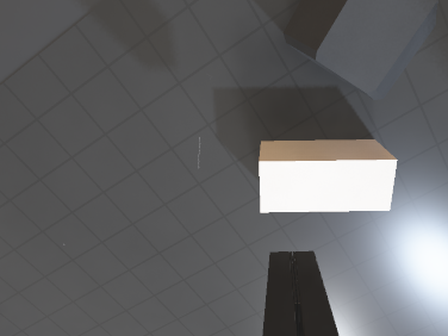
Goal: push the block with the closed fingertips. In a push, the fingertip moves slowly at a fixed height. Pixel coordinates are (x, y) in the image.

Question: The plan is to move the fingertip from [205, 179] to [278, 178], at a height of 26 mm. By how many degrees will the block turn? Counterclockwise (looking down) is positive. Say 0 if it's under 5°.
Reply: 0
